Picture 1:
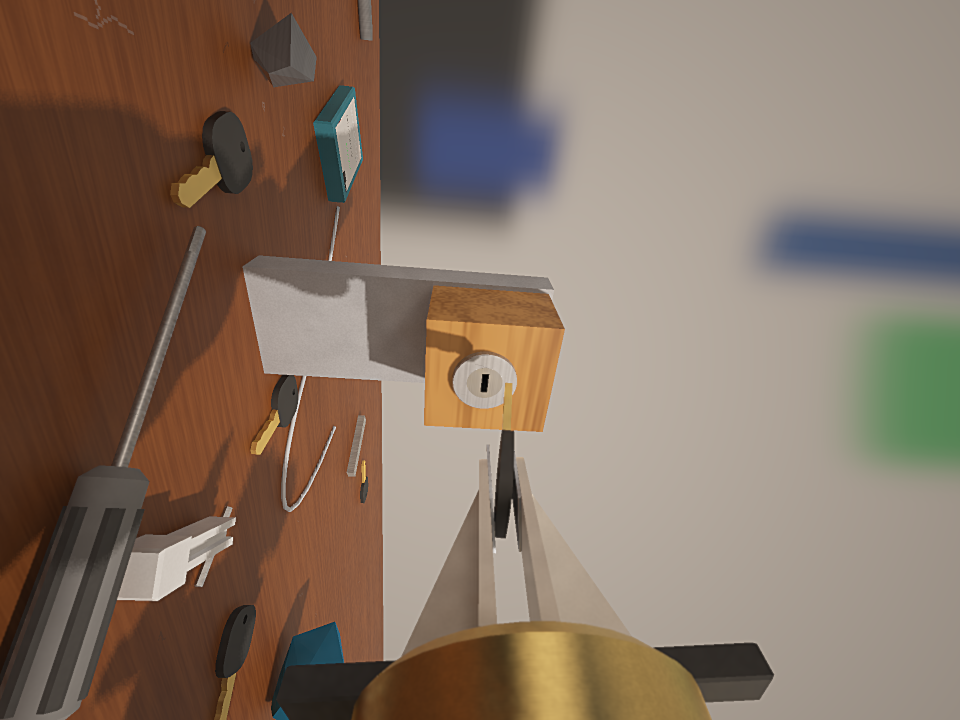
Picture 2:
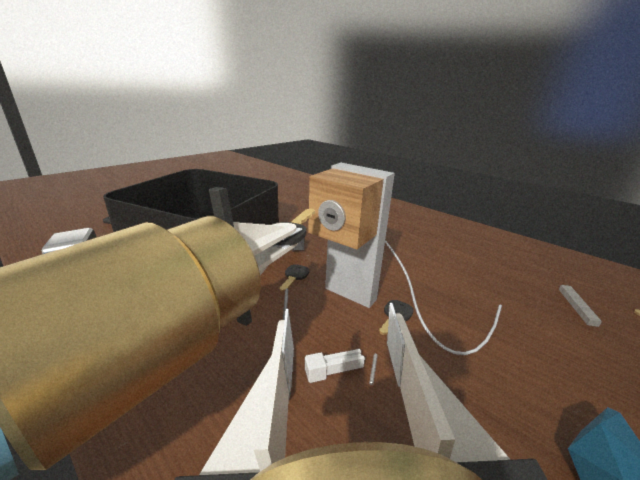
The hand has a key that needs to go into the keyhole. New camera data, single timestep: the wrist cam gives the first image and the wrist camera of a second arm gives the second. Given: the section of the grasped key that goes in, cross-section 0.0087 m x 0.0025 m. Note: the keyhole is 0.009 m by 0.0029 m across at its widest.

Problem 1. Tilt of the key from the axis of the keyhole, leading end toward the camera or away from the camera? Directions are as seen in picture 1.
Toward
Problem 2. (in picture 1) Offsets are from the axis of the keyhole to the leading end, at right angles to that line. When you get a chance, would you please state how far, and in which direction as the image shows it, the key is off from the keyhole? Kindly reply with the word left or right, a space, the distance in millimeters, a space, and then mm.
right 8.9 mm
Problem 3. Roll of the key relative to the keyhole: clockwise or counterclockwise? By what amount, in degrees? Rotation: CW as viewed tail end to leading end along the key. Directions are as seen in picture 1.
2.2° counterclockwise
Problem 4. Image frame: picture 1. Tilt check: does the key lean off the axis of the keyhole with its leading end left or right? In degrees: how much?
7.4° right
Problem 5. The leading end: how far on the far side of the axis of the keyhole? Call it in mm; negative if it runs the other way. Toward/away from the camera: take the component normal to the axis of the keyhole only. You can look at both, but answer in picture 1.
-7.2
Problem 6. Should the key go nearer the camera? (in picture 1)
No
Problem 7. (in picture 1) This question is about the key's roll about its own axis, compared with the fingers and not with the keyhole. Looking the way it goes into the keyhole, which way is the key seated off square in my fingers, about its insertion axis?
Clockwise
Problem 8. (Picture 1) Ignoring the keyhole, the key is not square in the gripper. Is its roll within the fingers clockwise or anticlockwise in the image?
Clockwise
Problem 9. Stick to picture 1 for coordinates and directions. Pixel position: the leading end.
(508, 386)
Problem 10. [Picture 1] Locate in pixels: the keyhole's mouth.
(484, 383)
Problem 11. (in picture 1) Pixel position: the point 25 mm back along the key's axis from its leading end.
(505, 439)
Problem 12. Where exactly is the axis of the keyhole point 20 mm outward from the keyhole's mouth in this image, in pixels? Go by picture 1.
(486, 413)
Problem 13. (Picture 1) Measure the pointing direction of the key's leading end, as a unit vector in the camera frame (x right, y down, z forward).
[0.09, -0.63, 0.77]
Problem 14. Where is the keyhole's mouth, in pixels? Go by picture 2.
(330, 216)
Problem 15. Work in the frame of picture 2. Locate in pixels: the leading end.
(312, 210)
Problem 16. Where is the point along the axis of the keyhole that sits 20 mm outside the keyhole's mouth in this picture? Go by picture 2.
(316, 223)
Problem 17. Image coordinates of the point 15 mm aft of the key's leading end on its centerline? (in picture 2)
(303, 217)
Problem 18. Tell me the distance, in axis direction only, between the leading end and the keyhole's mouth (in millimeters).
14.2
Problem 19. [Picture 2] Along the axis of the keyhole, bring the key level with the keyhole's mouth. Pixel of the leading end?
(322, 205)
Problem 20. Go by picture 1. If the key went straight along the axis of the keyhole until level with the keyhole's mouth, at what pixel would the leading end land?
(505, 365)
